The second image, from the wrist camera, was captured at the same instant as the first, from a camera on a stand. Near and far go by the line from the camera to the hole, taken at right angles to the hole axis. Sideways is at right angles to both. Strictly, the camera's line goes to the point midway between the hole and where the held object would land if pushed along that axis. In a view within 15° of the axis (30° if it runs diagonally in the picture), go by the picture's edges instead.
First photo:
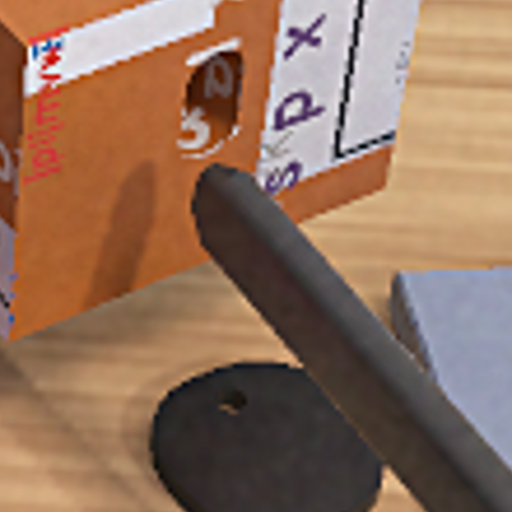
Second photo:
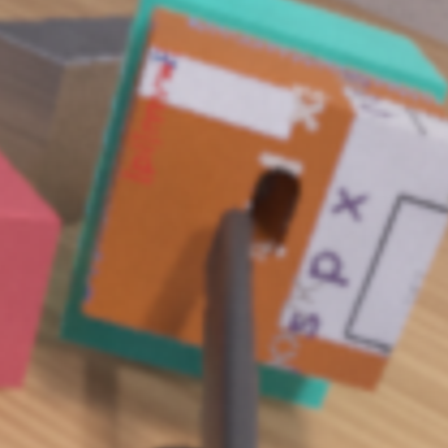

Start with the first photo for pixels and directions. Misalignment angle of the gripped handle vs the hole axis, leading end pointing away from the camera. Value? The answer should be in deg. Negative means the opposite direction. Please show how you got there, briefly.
Leading end at (205, 186)
30 mm back along its center line: (371, 379)
If it were straight, that would be at (376, 352)
The difference has a component of 18.3 px farther from the camera
At about 4.81 px/mm, that's 18.3 / 4.81 = 3.8 mm
Its back end leans asin(3.8 / 30) = 7° that way, so its leading end points closer to the camera
So: -7

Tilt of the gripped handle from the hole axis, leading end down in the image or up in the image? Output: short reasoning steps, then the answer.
Leading end at (205, 186)
30 mm back along its center line: (371, 379)
If it were straight, that would be at (376, 352)
The difference has a component of 23.0 px down in the image
At about 9.43 px/mm, that's 23.0 / 9.43 = 2.4 mm
Its back end leans asin(2.4 / 30) = 5° that way, so its leading end points up in the image
So: up

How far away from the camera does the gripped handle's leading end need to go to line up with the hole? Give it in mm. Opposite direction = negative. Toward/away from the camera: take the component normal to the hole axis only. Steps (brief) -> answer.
The first photo: leading end at (205, 186), hole at (212, 104)
The second photo: leading end at (227, 232), hole at (270, 213)
Let g be the gap along the axis, d the offset away from the first photo's camera, and s the offset downward in the first photo
s ≈ 7.3 mm
In the first photo it looks 5.9 mm out along the axis: 0.81 g + 0.58 d - 0.01 s = 5.9
In the second photo it looks 1.3 mm out along the axis: 0.3 g + 0.95 d + 0.1 s = 1.3
Solving: g = 9.0 mm, d = -2.2 mm
So: +2.2
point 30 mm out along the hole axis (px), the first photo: (379, 260)
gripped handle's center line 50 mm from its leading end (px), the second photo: (229, 407)
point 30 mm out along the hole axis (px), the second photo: (283, 275)
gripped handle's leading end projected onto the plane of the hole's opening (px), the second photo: (225, 215)
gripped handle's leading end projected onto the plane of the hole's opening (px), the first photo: (159, 141)
